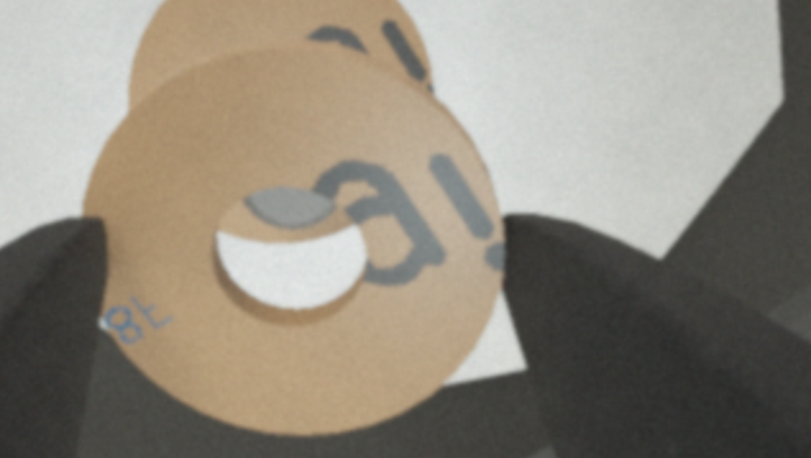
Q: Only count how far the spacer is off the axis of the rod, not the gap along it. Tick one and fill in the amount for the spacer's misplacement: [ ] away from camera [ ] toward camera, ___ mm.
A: Away from camera, 5 mm

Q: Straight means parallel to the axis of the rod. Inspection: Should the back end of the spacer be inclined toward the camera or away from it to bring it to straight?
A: The back end should be inclined 3° toward the camera.

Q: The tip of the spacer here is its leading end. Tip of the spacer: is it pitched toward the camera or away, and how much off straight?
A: Toward, 3°

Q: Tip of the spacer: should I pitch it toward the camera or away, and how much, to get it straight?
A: Away, 3°

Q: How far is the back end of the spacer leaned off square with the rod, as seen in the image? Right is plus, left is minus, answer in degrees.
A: -9°

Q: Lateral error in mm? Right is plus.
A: -1 mm

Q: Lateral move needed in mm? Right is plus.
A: 1 mm

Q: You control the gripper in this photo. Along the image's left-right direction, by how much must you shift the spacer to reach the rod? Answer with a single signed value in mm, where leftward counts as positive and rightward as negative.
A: -1 mm
